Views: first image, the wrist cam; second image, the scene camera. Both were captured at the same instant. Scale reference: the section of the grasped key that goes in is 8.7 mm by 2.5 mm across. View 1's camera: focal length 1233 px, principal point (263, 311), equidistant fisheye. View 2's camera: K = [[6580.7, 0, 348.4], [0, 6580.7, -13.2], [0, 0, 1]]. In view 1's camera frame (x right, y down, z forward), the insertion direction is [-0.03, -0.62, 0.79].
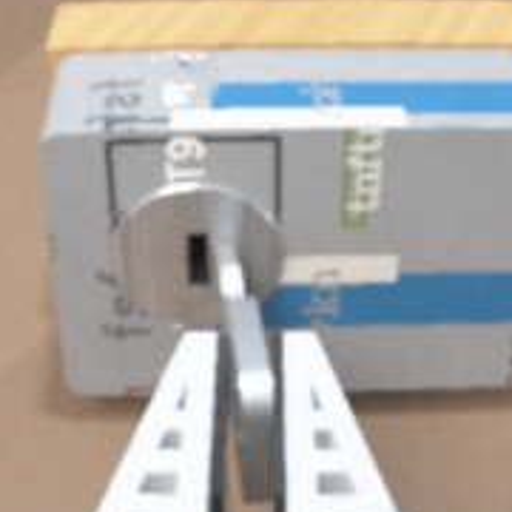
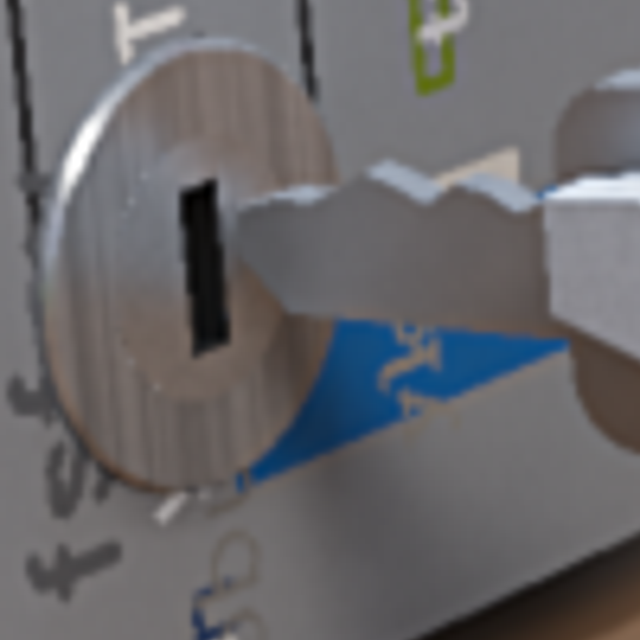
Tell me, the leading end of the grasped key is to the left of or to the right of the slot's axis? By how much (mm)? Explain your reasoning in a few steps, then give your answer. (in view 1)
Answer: Tip at (224, 252), slot at (198, 259)
Gap along the axis ≈ 0.3 mm
Pushed straight in, it lands at (224, 251)
Its miss has a component of 26.2 px right
Scale that way ≈ 7.02 px/mm
Offset = 26.2 / 7.02 = 3.7 mm
Answer: 3.7 mm right
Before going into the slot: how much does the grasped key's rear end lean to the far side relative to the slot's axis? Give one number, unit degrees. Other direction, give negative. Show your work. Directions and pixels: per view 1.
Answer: If it were straight, the grasped key would be seen about 35° from end-on
It's seen about 35° from end-on
Its rear end leans 35 - 35 = 0°
Answer: 0
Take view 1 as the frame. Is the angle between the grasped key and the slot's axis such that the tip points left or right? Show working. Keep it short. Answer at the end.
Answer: Tip at (224, 252)
30 mm back along its center line: (247, 390)
If it were straight, that would be at (225, 393)
The difference has a component of 21.2 px right
At about 8.14 px/mm, that's 21.2 / 8.14 = 2.6 mm
Its rear end leans asin(2.6 / 30) = 5° that way, so its tip points left
Answer: Left
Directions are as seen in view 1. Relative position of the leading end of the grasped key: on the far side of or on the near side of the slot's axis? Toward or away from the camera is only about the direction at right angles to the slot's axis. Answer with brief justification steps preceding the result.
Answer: View 1: tip at (224, 252), slot at (198, 259)
View 2: tip at (250, 226), slot at (204, 267)
Let g be the gap along the axis, d the offset away from view 1's camera, and s the offset to the right in view 1
s ≈ 3.7 mm
In view 1 it looks -1.1 mm out along the axis: 0.58 g + 0.81 d - 0.01 s = -1.1
In view 2 it looks -2.6 mm across the axis (down is positive): 0.95 d - 0.32 s = -2.6
Solving: g = 0.2 mm, d = -1.5 mm
Answer: Near side
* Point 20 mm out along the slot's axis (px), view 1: (196, 349)
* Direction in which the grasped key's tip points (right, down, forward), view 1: [-0.12, -0.60, 0.79]
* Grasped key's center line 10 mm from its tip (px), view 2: (400, 240)
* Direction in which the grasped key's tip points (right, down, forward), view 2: [-0.82, -0.05, 0.57]
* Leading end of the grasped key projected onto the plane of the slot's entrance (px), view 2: (246, 225)
